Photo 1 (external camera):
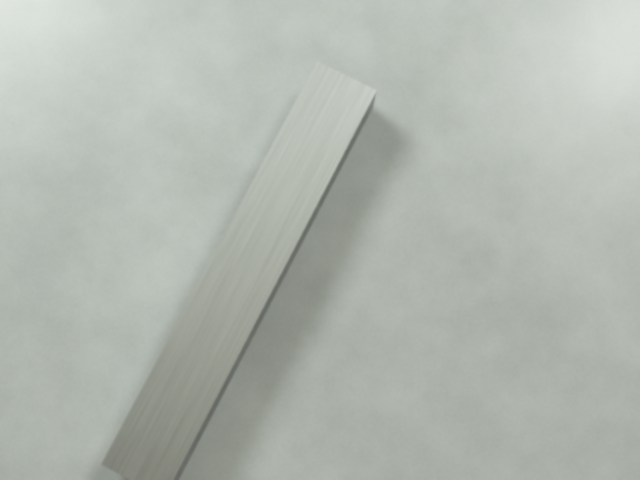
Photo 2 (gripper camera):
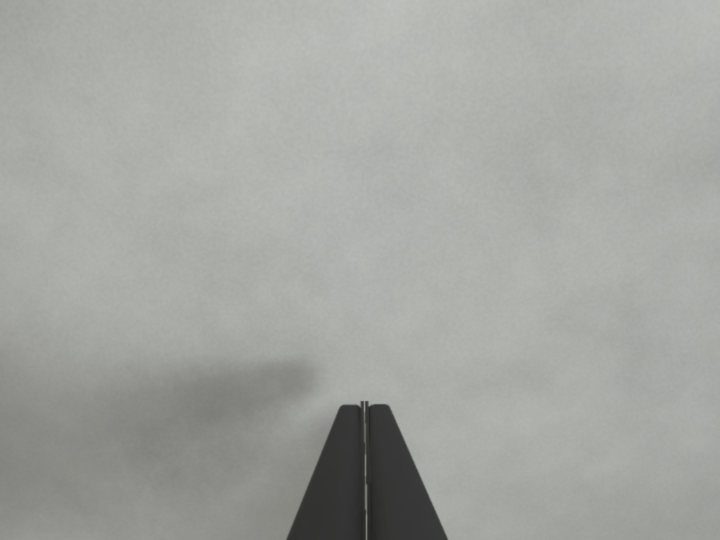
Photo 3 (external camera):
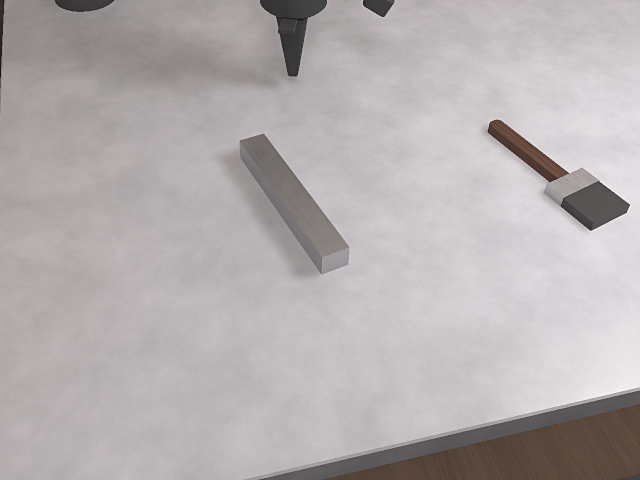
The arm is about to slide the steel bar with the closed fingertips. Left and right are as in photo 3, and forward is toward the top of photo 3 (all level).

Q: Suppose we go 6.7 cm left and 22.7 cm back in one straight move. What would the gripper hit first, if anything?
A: The steel bar
